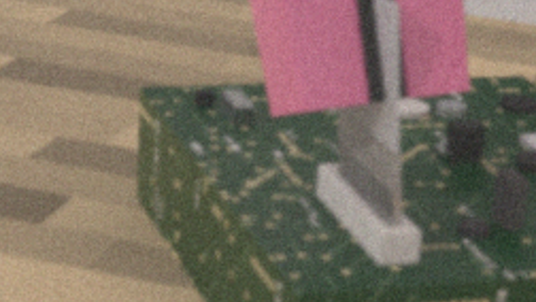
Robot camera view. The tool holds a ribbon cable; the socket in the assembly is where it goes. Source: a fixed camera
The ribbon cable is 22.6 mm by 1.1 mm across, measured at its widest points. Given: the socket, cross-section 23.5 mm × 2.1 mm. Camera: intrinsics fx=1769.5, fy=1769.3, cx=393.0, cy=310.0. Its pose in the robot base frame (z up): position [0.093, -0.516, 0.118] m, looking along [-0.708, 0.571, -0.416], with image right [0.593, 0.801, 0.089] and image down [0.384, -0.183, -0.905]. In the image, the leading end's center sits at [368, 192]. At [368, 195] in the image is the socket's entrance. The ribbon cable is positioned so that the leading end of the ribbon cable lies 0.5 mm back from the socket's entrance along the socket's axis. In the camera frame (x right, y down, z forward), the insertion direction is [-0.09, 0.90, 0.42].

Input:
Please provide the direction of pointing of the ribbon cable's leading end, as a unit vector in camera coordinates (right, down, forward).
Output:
[0.00, 0.90, 0.43]

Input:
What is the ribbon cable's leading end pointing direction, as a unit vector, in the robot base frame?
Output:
[0.05, 0.08, -1.00]

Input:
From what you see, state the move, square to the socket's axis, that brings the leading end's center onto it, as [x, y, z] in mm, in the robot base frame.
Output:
[-0.2, 0.0, 0.0]

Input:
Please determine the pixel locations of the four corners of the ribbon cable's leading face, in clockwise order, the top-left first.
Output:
[339, 167], [346, 166], [400, 219], [393, 220]

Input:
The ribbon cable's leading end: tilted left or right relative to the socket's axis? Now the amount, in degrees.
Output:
Right, 5°

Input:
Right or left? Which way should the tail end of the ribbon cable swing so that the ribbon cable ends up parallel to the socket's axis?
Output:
Right

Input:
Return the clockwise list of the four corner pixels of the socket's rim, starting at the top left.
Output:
[334, 166], [347, 166], [404, 225], [390, 226]

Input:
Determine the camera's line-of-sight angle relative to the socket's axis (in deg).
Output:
69°

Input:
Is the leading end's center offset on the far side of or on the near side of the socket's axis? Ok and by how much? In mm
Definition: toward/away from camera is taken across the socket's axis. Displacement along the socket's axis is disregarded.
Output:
Near side, 0.1 mm

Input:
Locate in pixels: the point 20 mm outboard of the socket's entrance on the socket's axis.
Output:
[380, 62]

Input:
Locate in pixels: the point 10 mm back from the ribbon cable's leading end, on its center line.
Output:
[368, 126]

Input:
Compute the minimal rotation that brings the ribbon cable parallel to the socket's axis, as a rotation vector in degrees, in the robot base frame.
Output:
[-5, 3, 0]

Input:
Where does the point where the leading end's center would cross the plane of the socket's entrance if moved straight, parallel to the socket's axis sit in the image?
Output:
[368, 195]
